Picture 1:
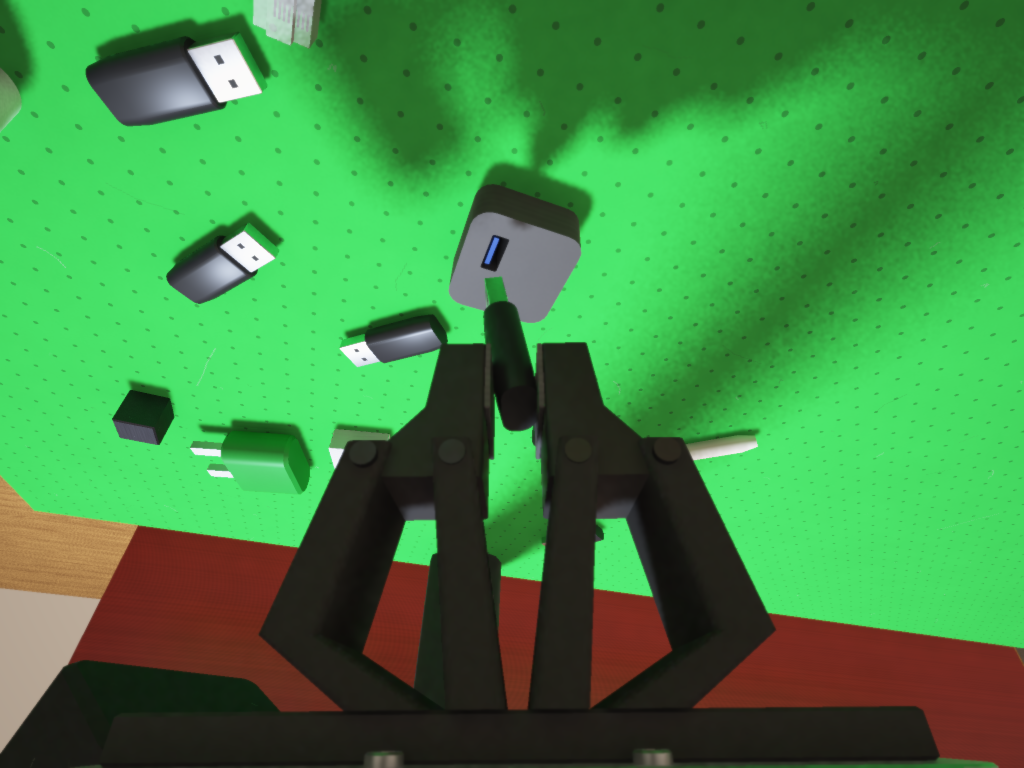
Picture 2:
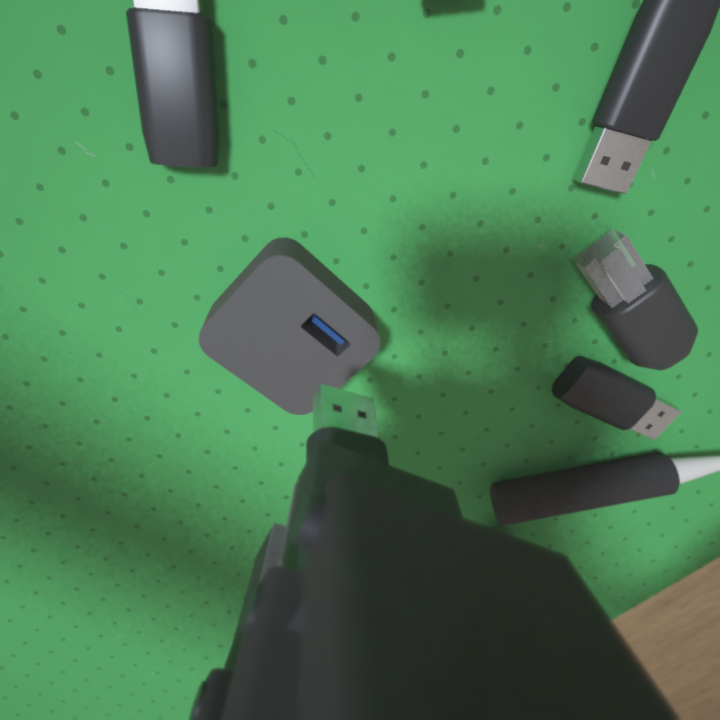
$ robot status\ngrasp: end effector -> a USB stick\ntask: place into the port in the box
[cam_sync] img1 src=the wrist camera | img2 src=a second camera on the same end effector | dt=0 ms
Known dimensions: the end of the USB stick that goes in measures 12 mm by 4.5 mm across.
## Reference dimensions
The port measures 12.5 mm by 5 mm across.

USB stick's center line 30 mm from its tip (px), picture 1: (512, 378)
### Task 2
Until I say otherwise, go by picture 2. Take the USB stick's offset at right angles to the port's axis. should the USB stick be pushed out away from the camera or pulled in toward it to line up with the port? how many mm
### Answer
pulled in toward the camera, 3 mm
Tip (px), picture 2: (343, 397)
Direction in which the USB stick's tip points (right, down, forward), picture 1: [-0.16, -0.71, 0.69]
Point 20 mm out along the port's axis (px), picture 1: (490, 301)
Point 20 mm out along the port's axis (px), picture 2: (327, 379)
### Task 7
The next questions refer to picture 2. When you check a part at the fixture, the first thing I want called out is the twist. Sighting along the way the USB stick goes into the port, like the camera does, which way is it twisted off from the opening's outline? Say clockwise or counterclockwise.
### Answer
counterclockwise
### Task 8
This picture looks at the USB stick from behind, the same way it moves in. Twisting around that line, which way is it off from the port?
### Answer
Counterclockwise.
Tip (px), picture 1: (494, 296)
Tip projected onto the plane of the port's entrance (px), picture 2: (339, 345)
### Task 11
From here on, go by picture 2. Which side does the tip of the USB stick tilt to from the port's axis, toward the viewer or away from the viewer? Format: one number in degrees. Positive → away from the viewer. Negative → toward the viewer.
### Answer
-12
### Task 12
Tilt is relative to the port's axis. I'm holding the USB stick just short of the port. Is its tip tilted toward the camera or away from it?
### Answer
Toward the camera.
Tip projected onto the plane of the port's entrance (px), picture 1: (498, 242)
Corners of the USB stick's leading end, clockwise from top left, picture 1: (484, 277), (502, 275), (503, 313), (486, 315)
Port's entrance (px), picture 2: (326, 335)
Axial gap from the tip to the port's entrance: 23 mm
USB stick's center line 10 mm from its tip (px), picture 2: (346, 435)
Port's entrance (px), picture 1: (494, 253)
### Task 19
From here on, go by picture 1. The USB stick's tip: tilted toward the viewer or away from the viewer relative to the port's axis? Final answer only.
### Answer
Away
